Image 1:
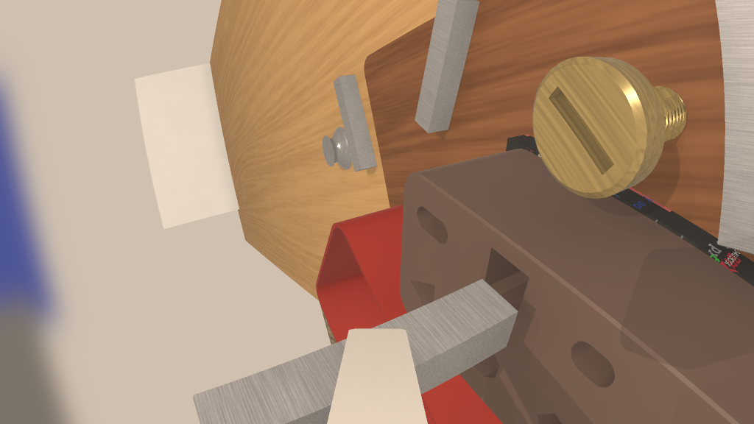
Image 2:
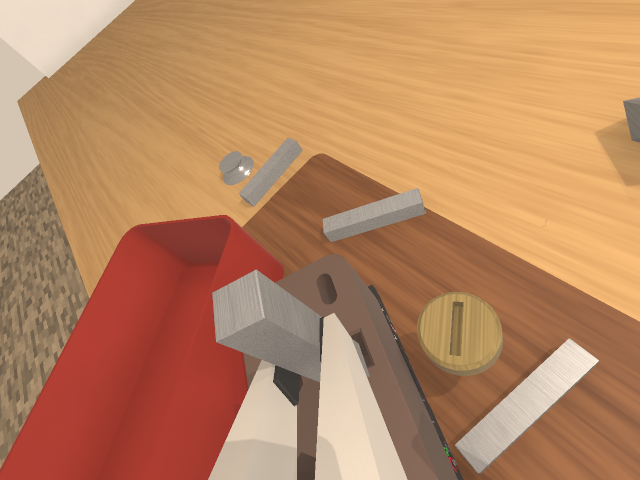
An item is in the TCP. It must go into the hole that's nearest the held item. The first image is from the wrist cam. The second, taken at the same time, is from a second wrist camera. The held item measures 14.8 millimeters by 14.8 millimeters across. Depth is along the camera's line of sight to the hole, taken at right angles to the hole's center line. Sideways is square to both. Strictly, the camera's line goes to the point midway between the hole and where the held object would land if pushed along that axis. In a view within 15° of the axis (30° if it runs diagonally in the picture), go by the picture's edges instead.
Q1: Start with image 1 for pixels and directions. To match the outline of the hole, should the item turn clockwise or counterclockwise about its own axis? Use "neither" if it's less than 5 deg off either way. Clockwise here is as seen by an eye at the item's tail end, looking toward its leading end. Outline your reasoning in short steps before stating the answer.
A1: Across its leading end, its midline runs from [480, 297] to [512, 328]
Matched to the hole, that would run from [479, 298] to [512, 327]
So it's rolled about 2° clockwise
Answer: neither
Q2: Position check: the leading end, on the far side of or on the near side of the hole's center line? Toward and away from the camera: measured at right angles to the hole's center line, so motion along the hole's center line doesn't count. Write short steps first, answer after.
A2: Image 1: leading end at [495, 312], hole at [501, 284]
Image 2: leading end at [349, 366], hole at [349, 354]
Let g be the gap along the axis, d the offset away from image 1's camera, and s the offset downward in image 1
s ≈ 6.8 mm
In image 1 it looks 4.6 mm out along the axis: 0.8 g + 0.6 d - 0.02 s = 4.6
In image 2 it looks -2.8 mm out along the axis: 0.42 g + 0.85 d - 0.32 s = -2.8
Solving: g = 10.3 mm, d = -5.8 mm
Answer: near side
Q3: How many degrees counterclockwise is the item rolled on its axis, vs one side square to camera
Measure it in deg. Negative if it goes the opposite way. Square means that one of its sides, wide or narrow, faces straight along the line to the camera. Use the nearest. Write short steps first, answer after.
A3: Across its leading end, its midline runs from [480, 297] to [512, 328]
Square to the camera, that would run from [484, 291] to [506, 334]
So it's rolled about 31° counterclockwise
Answer: +31
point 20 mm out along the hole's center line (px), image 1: [449, 308]
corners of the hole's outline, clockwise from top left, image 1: [488, 248], [525, 278], [513, 320], [480, 289]
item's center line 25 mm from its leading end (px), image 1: [422, 350]
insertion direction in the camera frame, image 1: [0.88, -0.25, 0.40]
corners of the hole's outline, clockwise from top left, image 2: [328, 345], [358, 330], [371, 363], [339, 378]
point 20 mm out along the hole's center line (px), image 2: [332, 342]
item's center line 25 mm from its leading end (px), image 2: [325, 353]
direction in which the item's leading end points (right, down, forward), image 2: [0.43, 0.48, 0.77]
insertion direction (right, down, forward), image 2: [0.42, 0.50, 0.76]
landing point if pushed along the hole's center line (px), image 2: [357, 371]
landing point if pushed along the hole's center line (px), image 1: [521, 299]
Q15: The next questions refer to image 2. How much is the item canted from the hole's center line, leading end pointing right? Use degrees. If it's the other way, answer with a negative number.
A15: +1
